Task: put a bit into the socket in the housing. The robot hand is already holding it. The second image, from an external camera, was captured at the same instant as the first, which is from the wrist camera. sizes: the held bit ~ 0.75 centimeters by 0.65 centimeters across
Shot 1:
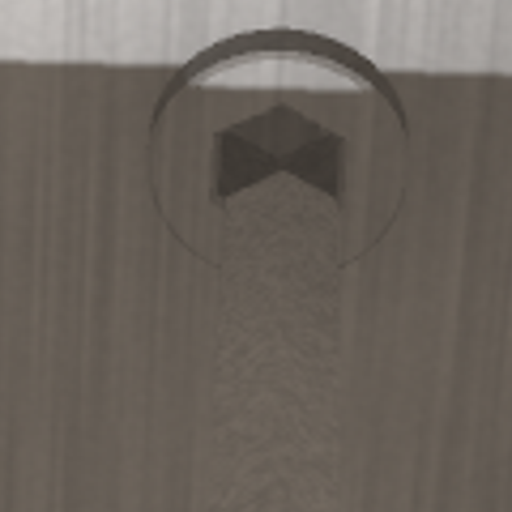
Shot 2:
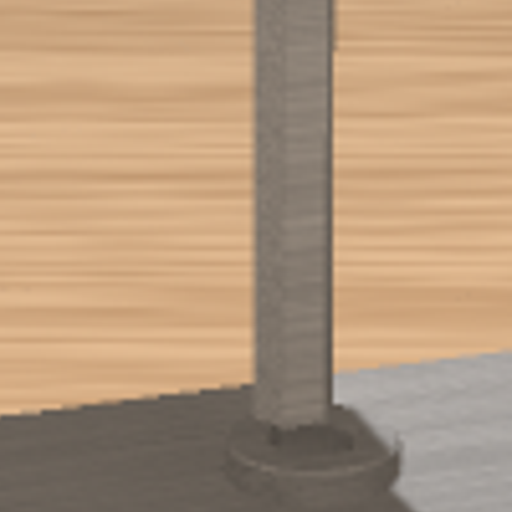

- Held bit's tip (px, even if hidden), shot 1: (281, 222)
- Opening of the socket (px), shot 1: (278, 171)
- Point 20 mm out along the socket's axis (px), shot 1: (272, 359)
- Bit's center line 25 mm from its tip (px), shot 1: (274, 473)
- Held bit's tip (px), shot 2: (292, 415)
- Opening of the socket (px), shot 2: (312, 436)
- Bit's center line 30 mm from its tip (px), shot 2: (293, 95)
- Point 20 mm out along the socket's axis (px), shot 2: (313, 225)
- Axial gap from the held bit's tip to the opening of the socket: 0.24 cm
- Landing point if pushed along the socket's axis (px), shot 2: (292, 440)
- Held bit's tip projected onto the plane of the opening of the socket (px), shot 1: (282, 201)
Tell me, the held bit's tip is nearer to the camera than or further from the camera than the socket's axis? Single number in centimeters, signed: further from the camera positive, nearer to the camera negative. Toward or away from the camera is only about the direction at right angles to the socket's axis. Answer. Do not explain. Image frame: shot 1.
0.20
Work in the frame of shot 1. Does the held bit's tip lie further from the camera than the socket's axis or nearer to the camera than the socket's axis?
Further
